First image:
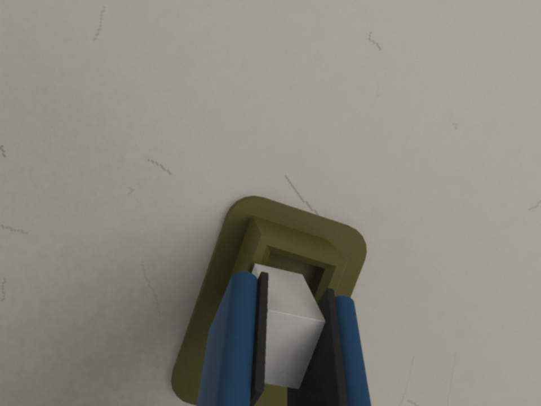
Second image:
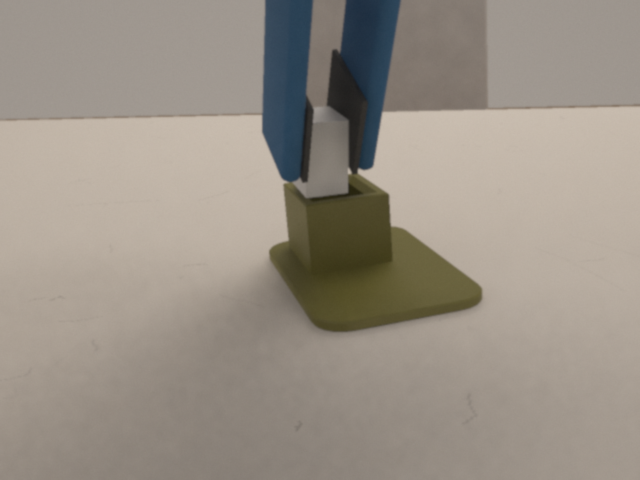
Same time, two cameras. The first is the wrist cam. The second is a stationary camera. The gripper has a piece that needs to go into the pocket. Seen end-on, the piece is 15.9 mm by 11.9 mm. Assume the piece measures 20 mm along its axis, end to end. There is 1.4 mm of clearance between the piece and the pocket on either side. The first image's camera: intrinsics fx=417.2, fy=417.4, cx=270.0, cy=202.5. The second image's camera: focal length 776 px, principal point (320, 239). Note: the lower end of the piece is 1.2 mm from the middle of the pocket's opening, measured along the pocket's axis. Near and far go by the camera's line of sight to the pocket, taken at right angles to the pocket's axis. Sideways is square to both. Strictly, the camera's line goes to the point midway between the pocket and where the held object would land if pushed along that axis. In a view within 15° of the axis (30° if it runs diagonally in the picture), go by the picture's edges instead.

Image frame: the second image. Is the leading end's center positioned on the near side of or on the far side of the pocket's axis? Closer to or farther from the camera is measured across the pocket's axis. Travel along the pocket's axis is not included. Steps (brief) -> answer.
The second image: leading end at (318, 186), pocket at (333, 187)
The first image: leading end at (268, 298), pocket at (286, 297)
Let g be the gap along the axis, d the offset away from the second image's camera, and s the offset to the right in the second image
s ≈ -4.3 mm
In the second image it looks 0.7 mm out along the axis: 0.97 g + 0.25 d = 0.7
In the first image it looks -4.0 mm across the axis (right is positive): 0.85 d + 0.53 s = -4.0
Solving: g = 1.2 mm, d = -2.0 mm
Answer: near side

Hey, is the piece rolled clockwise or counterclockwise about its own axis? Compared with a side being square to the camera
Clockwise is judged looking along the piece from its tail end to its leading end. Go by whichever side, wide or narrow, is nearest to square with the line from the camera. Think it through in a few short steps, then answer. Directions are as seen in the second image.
Across its leading end, its midline runs from (297, 188) to (338, 184)
Square to the camera, that would run from (296, 186) to (339, 186)
So it's rolled about 18° counterclockwise
Answer: counterclockwise

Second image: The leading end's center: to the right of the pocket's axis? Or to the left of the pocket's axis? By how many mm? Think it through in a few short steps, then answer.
Leading end at (318, 186), pocket at (333, 187)
Gap along the axis ≈ 1.2 mm
Pushed straight in, it lands at (318, 190)
Its miss has a component of 15.2 px left
Scale that way ≈ 3.56 px/mm
Offset = 15.2 / 3.56 = 4.3 mm
Answer: left, 4.3 mm

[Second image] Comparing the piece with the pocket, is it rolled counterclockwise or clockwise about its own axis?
counterclockwise

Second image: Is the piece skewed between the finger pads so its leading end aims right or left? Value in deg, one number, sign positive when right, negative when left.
-3

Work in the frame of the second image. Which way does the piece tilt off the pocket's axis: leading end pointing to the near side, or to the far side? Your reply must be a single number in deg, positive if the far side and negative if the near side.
5

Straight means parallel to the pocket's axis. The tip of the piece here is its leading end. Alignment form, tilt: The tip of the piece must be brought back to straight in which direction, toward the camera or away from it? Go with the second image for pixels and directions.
The tip must be brought back 5° toward the camera.

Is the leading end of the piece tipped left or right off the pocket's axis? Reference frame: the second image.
left

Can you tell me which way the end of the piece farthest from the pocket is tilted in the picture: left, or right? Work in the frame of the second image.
Right
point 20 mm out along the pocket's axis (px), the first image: (305, 337)
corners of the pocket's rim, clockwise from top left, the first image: (271, 254), (327, 271), (301, 339), (245, 324)
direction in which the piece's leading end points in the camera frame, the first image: [-0.15, -0.29, 0.95]
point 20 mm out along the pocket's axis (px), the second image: (328, 117)
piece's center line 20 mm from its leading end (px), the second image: (317, 116)
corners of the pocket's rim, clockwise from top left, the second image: (300, 184), (348, 177), (369, 191), (317, 199)
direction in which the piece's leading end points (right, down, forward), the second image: [0.01, 0.92, 0.40]
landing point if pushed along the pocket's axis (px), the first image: (267, 296)
